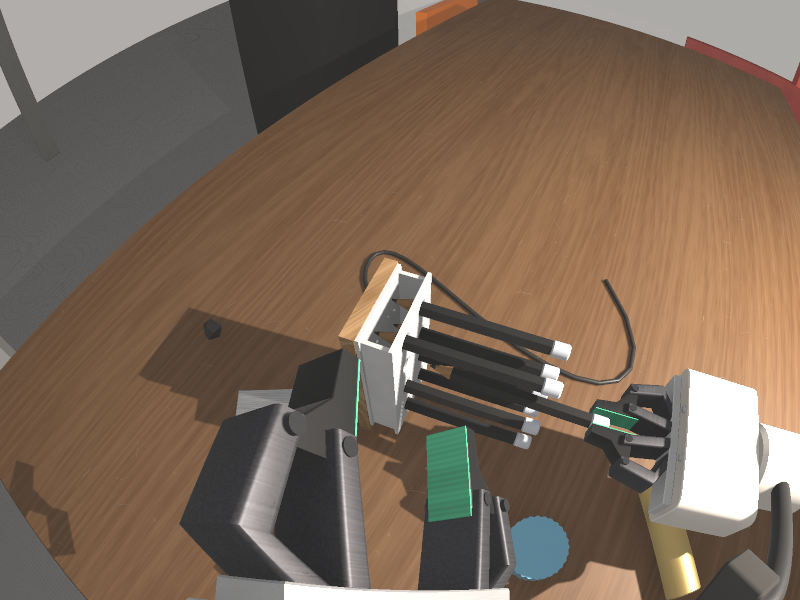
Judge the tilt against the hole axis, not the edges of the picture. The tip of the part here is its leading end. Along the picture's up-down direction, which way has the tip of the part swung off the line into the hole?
Upward
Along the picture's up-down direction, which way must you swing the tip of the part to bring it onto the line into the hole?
Downward
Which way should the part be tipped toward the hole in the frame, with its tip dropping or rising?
dropping
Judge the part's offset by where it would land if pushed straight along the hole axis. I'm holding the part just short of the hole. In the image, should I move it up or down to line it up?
down
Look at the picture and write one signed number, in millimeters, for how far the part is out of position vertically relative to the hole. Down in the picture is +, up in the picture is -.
-5.2 mm
